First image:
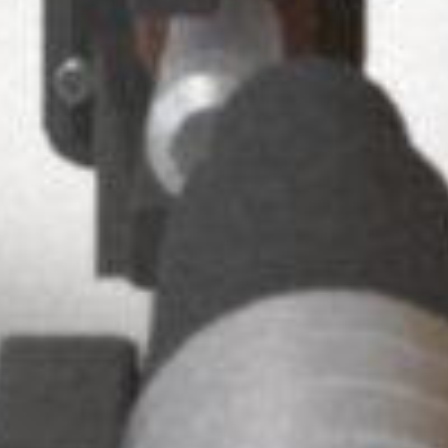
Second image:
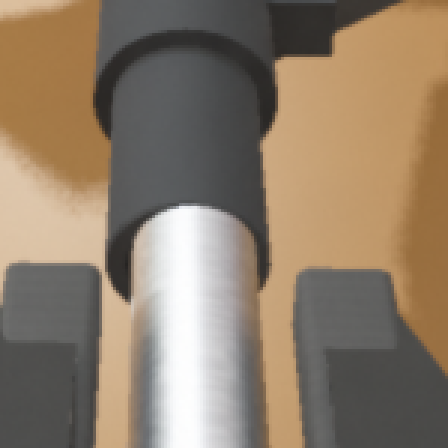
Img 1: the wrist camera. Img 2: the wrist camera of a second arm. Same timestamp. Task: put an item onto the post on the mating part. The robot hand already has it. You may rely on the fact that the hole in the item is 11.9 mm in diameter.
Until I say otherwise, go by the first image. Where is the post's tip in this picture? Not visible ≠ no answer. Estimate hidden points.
[214, 148]
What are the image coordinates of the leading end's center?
[311, 156]
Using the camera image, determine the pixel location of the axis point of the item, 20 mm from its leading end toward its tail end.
[316, 241]
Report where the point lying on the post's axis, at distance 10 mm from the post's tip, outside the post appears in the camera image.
[210, 186]
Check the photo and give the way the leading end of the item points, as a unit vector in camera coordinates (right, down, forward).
[0.02, -0.11, 0.99]
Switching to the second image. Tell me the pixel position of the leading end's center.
[187, 265]
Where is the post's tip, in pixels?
[194, 235]
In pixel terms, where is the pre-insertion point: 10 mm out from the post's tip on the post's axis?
[192, 159]
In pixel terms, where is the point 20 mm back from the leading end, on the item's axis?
[185, 126]
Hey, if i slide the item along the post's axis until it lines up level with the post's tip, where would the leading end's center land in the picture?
[187, 293]
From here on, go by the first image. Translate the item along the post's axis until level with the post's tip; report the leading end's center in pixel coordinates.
[310, 144]
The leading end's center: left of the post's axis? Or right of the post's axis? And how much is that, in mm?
7.6 mm right
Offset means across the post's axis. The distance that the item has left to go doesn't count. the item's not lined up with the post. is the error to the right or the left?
to the right
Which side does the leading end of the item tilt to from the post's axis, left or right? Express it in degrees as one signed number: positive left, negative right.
0.0
